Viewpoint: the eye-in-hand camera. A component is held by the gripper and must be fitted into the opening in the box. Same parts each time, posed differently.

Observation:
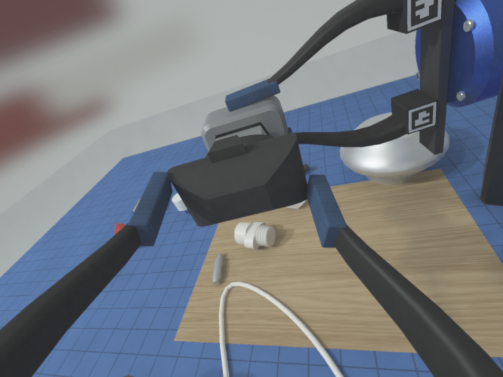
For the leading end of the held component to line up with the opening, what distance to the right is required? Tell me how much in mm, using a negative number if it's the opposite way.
0.0
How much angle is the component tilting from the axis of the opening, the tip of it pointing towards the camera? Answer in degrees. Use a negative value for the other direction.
0
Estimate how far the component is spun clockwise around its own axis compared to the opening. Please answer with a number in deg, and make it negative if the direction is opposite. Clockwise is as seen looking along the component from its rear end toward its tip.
0
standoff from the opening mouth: 2.6 mm

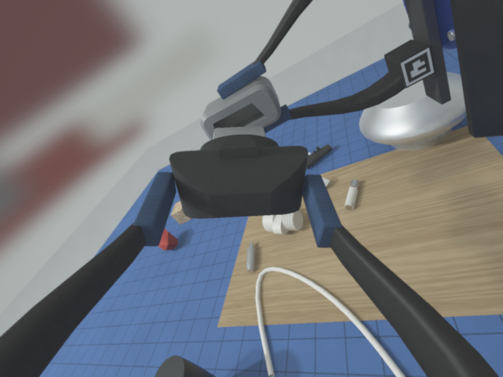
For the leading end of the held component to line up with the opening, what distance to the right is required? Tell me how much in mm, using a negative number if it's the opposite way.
-2.1
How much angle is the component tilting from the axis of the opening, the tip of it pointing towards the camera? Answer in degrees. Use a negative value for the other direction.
+3
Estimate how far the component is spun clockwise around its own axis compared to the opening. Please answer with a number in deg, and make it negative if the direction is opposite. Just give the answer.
+27
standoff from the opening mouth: 16.9 mm

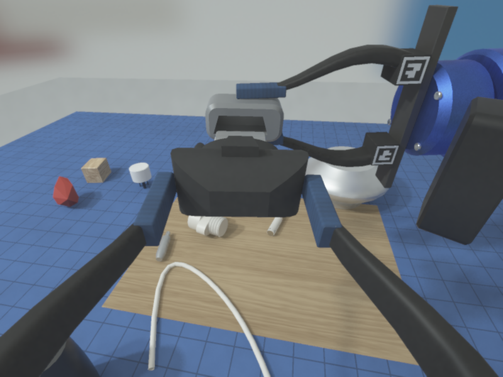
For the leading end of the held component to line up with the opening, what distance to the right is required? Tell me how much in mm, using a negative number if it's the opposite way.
0.0
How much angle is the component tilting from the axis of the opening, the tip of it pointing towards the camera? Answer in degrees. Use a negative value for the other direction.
0
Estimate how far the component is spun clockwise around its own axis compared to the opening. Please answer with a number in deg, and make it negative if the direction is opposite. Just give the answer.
0
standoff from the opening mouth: 20.5 mm

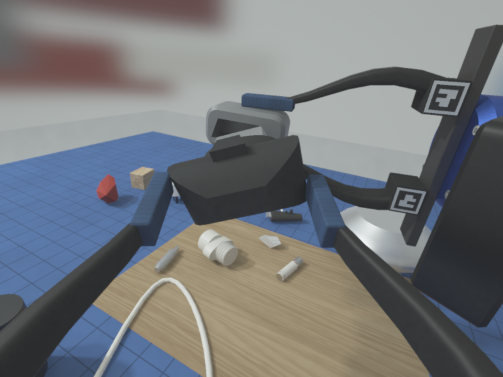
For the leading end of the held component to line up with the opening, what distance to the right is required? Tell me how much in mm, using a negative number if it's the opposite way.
-4.1
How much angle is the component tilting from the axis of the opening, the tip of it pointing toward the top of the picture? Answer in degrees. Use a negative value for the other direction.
+11
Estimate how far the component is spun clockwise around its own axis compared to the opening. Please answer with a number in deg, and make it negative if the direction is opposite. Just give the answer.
-20
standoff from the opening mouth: 7.9 mm

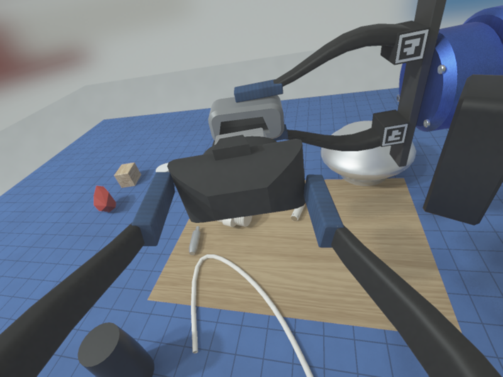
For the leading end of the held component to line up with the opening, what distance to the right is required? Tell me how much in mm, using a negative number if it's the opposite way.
+1.0
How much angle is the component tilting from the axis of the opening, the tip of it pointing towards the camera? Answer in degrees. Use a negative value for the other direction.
-4
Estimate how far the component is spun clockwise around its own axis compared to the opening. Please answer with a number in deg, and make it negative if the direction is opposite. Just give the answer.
-3
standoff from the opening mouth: 25.8 mm

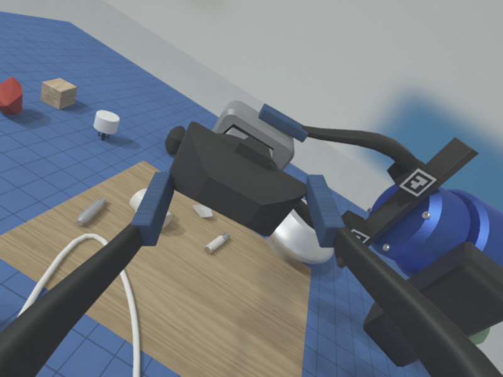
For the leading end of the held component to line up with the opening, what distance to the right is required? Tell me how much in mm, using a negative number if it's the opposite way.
-0.2
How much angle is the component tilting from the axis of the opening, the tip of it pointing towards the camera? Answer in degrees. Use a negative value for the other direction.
-1
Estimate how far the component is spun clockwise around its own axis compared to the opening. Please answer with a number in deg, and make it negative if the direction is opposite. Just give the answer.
-3
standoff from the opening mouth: 1.9 mm

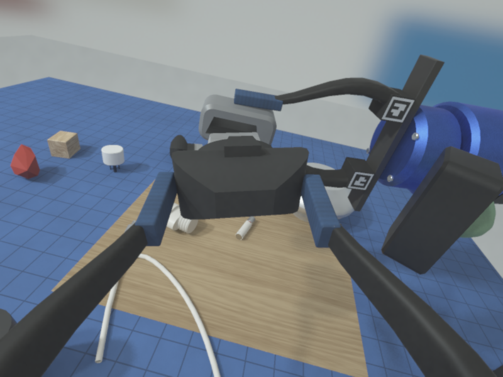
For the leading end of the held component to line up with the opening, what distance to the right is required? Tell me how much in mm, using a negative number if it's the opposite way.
-0.6
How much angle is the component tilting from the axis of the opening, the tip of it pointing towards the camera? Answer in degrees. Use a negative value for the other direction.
-1
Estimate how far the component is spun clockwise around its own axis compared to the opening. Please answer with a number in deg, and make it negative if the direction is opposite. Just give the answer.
-11
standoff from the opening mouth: 21.5 mm

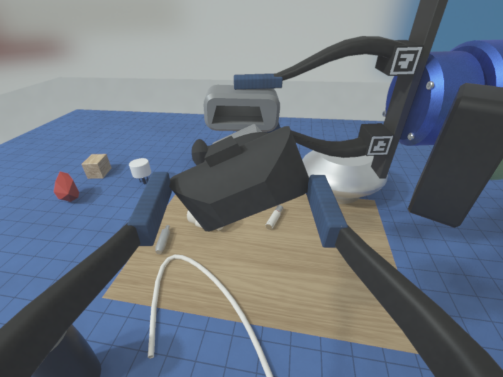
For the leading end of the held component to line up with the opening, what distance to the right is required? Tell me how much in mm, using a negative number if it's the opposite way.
-0.3
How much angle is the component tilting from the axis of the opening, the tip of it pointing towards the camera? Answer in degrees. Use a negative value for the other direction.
-1
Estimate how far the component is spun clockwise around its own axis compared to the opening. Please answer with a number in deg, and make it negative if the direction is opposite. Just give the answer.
-26
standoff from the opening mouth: 28.5 mm
